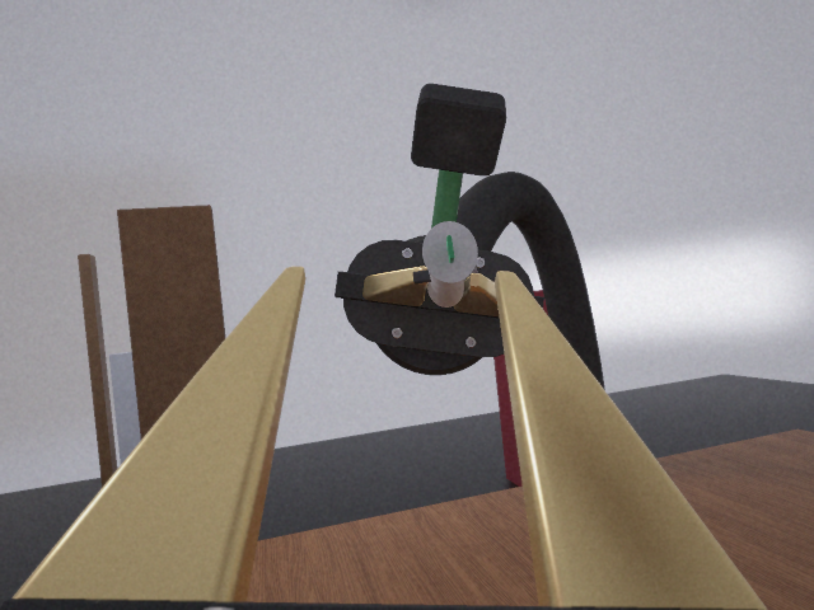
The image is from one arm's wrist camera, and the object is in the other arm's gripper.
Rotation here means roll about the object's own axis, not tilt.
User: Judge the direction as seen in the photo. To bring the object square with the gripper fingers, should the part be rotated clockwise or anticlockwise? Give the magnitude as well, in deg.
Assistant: 15 degrees clockwise
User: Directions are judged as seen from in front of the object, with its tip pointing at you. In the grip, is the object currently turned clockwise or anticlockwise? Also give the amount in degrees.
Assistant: 15 degrees anticlockwise
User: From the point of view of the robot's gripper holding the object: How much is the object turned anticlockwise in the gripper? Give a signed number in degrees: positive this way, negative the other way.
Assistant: -15
